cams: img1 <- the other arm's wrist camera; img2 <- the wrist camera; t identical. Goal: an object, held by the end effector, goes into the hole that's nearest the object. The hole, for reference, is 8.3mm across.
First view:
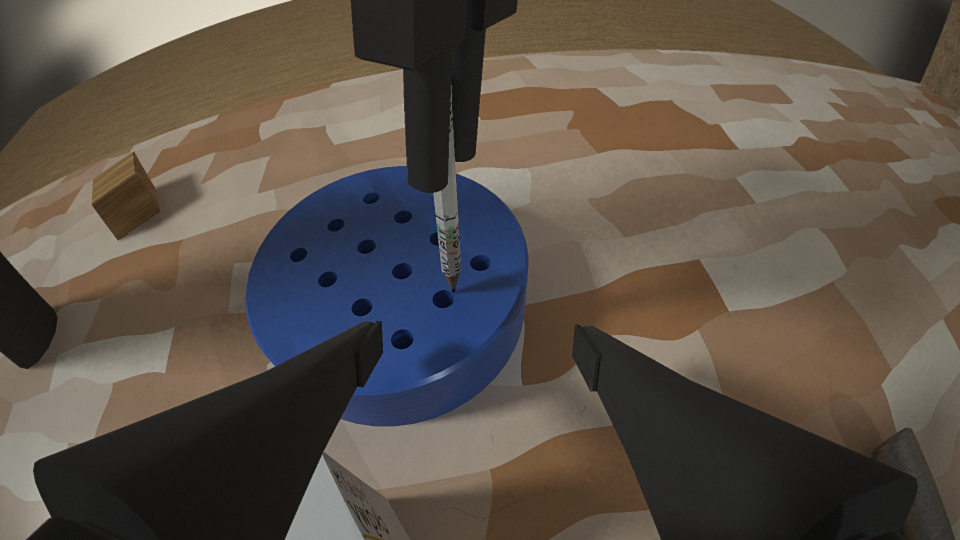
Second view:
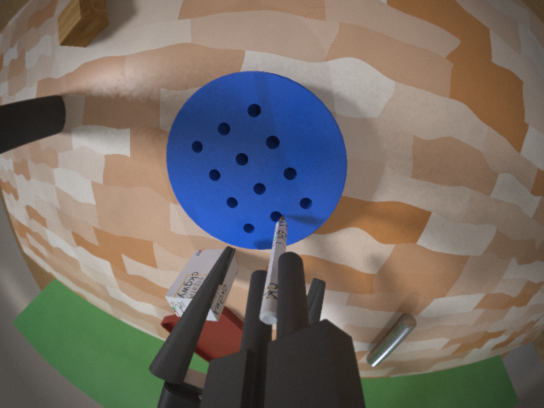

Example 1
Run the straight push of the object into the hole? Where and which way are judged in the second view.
Not yet. Tilt the object's back end 3 degrees farther from the camera, pivoting on its leading end. Move the object 4.3 mm left and 2.0 mm farther from the camera. Then guide it straight in.
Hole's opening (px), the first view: [443, 299]
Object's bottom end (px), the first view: [453, 292]
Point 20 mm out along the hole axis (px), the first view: [437, 264]
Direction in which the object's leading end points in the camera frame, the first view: [0.01, 0.66, 0.75]
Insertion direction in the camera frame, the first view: [0.03, 0.62, 0.78]
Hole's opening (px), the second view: [276, 216]
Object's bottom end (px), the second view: [283, 215]
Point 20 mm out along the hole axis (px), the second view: [272, 232]
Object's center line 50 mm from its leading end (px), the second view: [277, 260]
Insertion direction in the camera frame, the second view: [0.14, -0.41, 0.90]
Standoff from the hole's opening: 0.2 mm
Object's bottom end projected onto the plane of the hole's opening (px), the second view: [283, 215]
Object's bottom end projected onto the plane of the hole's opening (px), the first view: [453, 292]
